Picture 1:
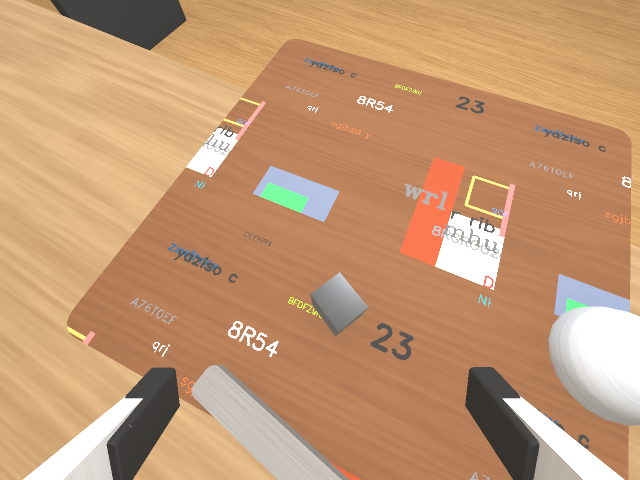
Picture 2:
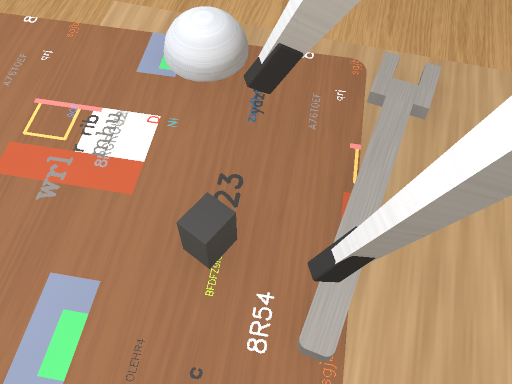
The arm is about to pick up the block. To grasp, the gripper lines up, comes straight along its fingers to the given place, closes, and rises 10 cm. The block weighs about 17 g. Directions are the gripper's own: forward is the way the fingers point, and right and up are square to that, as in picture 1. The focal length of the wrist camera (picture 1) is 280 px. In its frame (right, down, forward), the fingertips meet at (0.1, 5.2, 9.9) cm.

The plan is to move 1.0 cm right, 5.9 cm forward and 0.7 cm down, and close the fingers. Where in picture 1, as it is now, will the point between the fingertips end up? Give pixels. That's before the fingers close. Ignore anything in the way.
(338, 324)

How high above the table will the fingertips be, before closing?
2.9 cm

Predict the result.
It slips out of the fingers as they lift.

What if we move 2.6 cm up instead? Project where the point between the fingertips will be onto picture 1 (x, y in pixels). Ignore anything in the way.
(321, 319)

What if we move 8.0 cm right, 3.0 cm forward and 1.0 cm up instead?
(499, 319)
